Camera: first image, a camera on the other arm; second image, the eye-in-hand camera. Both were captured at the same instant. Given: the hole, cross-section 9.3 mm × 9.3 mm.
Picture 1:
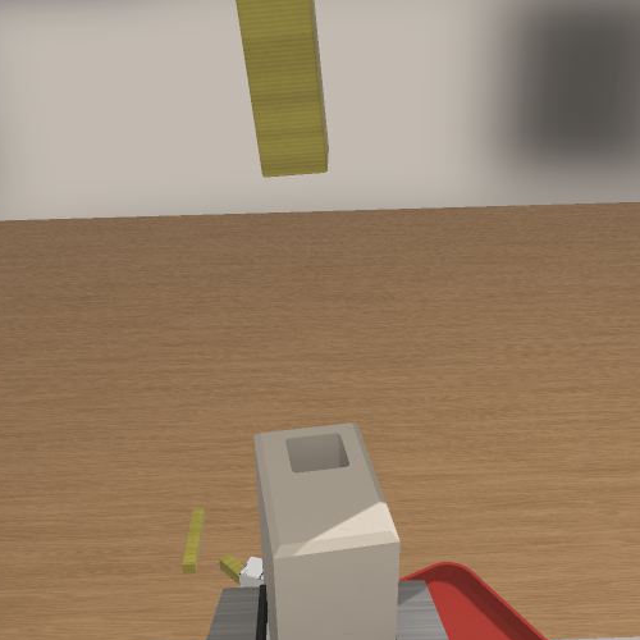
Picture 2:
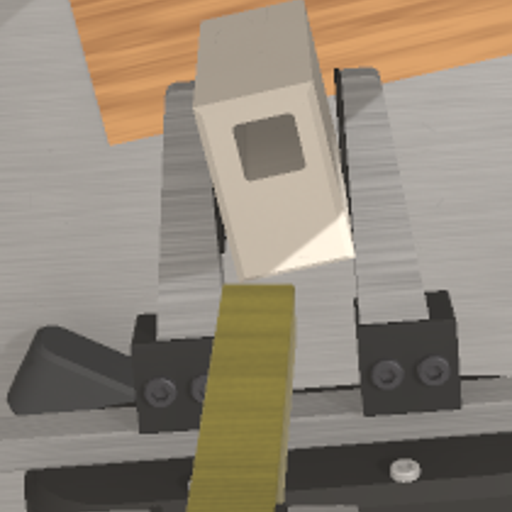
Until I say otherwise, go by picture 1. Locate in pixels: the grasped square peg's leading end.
(296,162)

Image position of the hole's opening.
(316,452)

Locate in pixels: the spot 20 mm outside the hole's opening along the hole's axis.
(314,345)

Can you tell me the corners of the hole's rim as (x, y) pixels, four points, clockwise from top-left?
(284,438), (339,432), (350,466), (292,473)

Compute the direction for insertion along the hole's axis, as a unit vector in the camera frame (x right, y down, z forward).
[0.01, 0.87, 0.49]

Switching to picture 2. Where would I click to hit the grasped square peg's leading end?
(259,313)

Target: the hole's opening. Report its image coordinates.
(269,147)

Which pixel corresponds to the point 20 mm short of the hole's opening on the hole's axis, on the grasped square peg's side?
(271,206)

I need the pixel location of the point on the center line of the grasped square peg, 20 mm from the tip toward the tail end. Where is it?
(246,426)

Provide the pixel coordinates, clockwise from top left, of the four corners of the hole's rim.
(231,125), (293,112), (307,168), (246,182)

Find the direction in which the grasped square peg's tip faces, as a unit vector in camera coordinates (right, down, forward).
[0.05, -0.39, 0.92]

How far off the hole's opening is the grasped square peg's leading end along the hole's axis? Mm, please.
48 mm

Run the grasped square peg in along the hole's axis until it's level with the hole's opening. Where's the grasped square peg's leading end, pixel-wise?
(257,150)

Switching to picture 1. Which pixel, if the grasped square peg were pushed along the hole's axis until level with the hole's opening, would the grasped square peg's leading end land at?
(305,453)

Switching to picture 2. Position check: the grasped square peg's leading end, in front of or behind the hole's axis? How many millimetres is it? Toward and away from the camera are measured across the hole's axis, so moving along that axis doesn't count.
0 mm

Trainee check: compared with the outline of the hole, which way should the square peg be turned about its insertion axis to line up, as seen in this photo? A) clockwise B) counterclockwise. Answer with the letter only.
B

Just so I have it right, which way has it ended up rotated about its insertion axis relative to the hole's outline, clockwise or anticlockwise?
Clockwise

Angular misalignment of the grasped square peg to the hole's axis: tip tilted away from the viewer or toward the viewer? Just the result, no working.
toward

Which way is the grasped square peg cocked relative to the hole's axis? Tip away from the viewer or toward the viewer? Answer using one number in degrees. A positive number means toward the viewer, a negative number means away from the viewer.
+6

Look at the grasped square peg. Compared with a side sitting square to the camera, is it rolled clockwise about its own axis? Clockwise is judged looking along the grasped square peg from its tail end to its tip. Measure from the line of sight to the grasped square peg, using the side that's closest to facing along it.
no

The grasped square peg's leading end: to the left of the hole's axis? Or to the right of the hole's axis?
left

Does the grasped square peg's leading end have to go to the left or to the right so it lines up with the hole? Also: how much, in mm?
2 mm right

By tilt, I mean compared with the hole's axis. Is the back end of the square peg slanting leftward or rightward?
It slants leftward.
